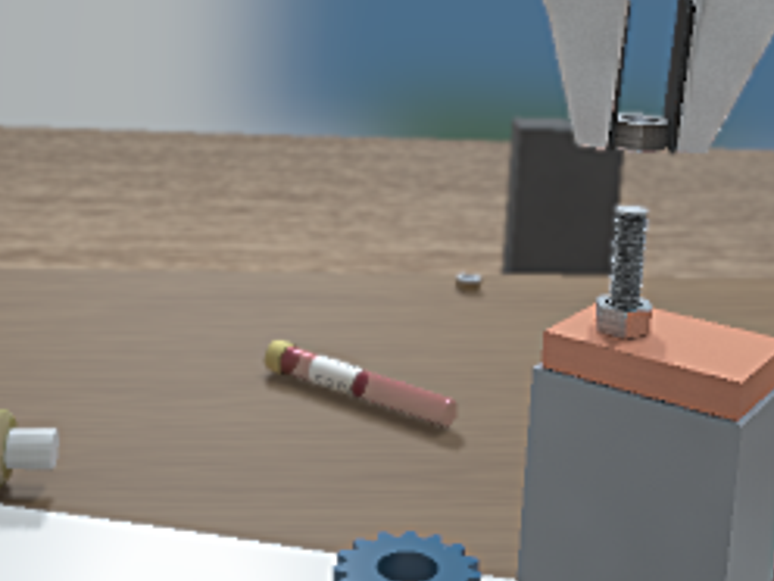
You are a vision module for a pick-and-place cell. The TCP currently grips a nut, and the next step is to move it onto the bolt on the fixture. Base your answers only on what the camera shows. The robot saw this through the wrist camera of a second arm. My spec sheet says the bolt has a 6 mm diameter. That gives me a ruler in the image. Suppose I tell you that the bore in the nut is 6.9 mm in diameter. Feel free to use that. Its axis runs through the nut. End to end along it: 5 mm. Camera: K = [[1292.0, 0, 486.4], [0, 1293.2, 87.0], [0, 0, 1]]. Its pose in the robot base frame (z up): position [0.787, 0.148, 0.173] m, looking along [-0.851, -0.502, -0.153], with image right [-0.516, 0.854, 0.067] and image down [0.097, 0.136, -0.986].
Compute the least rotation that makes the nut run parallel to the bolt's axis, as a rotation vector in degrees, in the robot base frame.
[0, 0, 0]
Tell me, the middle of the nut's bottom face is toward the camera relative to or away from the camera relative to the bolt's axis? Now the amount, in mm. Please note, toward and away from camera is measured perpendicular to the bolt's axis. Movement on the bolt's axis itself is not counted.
Unclear from this view: probably between 8.0 mm toward and 2.0 mm away. A closer look or another angle would help.
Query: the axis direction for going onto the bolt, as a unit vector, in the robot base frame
[0.00, 0.00, -1.00]
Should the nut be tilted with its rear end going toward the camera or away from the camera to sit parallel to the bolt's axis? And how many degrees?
0.1° away
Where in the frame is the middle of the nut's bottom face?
(637, 147)
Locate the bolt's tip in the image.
(632, 209)
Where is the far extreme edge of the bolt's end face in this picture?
(632, 205)
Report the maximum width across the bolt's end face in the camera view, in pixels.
32
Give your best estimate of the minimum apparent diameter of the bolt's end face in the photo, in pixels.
8
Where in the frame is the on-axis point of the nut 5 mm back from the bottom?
(640, 119)
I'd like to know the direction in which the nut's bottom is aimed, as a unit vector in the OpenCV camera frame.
[-0.07, 0.99, 0.16]
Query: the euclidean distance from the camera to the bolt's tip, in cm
23.6 cm
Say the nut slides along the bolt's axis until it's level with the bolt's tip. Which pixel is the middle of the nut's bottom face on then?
(632, 209)
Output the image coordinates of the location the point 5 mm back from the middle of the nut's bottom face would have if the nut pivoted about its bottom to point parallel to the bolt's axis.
(640, 119)
